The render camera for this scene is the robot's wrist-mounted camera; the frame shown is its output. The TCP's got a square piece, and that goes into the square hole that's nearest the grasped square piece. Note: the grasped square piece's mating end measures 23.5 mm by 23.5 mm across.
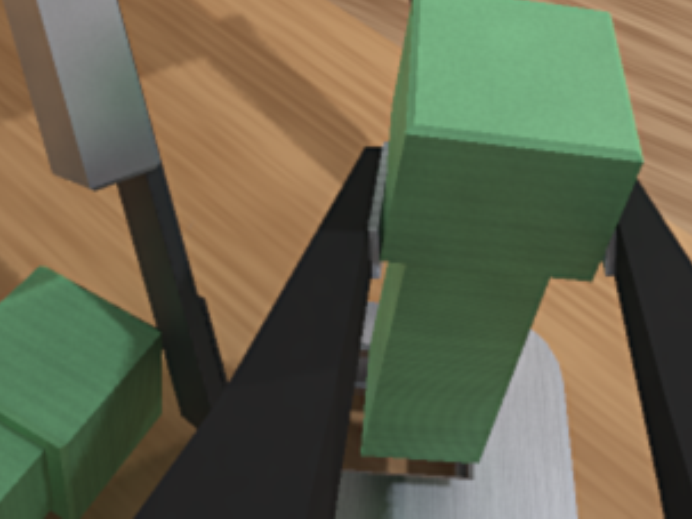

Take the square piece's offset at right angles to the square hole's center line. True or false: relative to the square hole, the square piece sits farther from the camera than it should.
False

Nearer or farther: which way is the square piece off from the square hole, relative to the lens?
Nearer

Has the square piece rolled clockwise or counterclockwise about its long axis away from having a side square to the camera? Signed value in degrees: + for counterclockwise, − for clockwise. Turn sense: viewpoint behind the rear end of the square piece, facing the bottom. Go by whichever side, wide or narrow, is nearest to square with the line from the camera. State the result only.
14

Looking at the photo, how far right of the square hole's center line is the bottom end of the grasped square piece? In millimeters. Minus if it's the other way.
2.5

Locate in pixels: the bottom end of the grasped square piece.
(422,401)

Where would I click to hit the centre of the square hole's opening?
(408,407)

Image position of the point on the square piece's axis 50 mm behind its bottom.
(466,250)

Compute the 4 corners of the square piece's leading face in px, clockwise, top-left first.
(369,345), (476,354), (479,463), (360,455)

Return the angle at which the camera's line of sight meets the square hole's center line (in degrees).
30°

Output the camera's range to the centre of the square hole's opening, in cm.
22.1 cm

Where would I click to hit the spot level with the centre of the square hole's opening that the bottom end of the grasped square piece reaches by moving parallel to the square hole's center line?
(414,429)

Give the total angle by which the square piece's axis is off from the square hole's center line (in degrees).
0°
